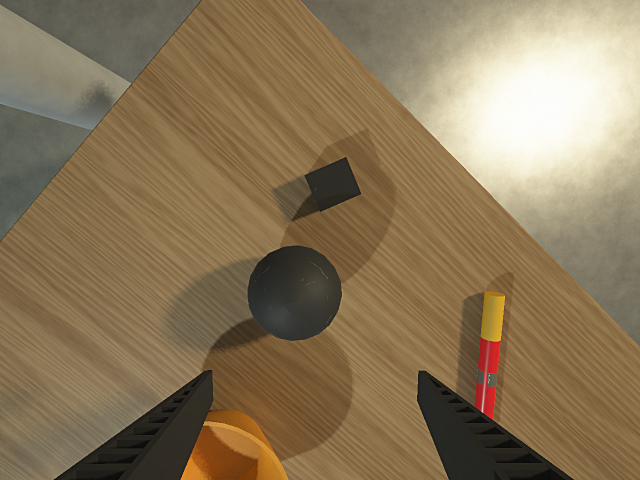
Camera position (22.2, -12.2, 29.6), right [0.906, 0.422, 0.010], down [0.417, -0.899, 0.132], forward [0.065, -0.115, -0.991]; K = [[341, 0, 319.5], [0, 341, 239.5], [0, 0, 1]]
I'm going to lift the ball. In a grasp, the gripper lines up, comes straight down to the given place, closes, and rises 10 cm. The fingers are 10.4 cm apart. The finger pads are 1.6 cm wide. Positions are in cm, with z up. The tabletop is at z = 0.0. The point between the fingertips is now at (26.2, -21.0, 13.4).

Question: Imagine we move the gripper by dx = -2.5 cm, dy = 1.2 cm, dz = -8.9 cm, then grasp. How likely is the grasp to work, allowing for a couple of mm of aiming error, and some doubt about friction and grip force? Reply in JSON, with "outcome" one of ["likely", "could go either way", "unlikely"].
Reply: {"outcome": "likely"}
